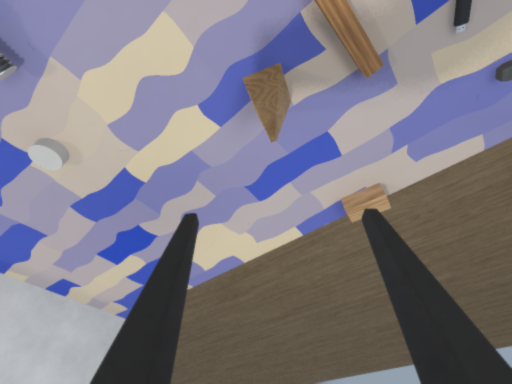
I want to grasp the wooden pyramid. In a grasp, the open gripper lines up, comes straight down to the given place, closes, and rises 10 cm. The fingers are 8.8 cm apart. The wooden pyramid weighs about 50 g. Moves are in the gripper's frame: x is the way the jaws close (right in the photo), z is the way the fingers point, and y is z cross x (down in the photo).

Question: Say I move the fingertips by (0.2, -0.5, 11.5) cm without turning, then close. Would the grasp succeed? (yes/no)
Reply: no

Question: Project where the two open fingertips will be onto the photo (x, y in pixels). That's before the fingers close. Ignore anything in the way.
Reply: (221, 116) and (324, 112)

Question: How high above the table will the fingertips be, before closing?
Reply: 9.1 cm
